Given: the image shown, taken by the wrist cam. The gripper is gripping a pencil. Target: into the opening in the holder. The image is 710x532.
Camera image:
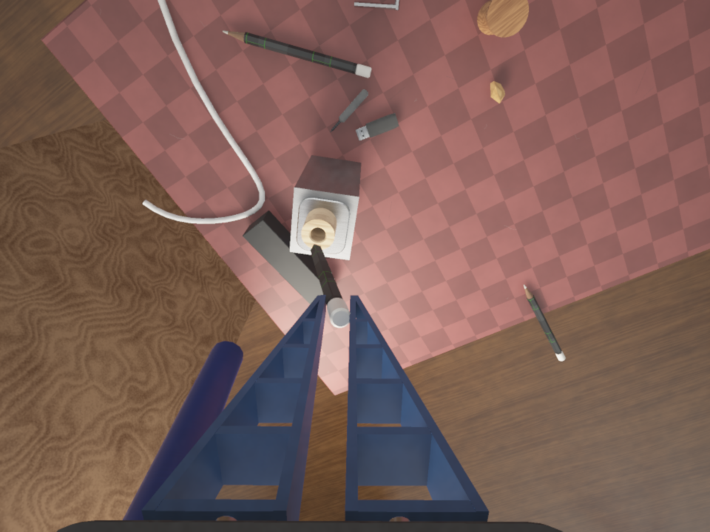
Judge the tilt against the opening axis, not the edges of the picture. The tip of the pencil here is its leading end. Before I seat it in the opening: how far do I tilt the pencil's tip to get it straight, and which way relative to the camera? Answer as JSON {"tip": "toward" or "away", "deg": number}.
{"tip": "toward", "deg": 16}
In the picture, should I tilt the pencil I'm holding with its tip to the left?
No
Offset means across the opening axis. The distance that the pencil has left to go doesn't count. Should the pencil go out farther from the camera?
No
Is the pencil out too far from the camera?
Yes
